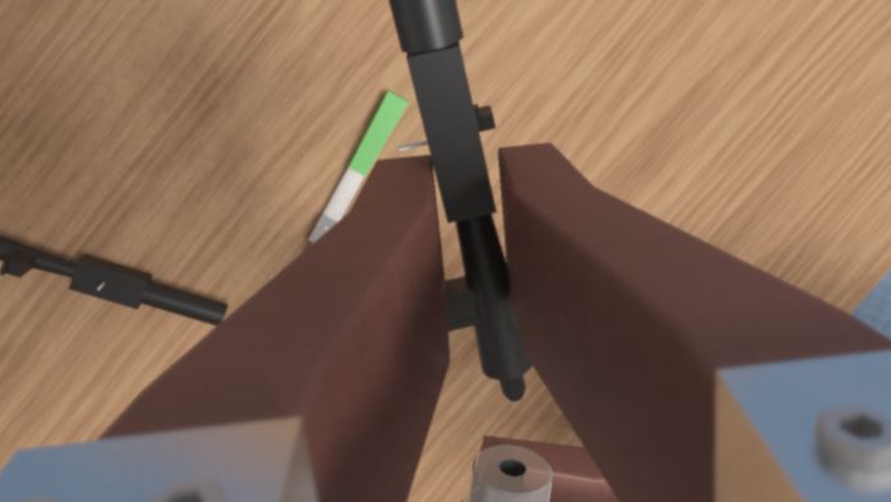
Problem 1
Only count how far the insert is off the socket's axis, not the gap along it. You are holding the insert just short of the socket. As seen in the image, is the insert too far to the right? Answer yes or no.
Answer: No
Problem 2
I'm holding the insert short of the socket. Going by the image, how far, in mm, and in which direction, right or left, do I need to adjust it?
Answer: 1 mm, right
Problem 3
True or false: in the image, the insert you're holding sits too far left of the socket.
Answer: True
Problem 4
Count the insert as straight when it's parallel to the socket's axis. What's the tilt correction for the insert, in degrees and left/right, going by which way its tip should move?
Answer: 16.6° left
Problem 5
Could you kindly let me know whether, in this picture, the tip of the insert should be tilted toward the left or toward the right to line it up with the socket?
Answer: The tip should be tilted toward the left.
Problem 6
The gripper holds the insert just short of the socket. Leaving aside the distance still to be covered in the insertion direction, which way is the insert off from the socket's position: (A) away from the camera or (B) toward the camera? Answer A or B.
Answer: B
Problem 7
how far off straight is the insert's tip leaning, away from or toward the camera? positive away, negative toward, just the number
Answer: +10.8°
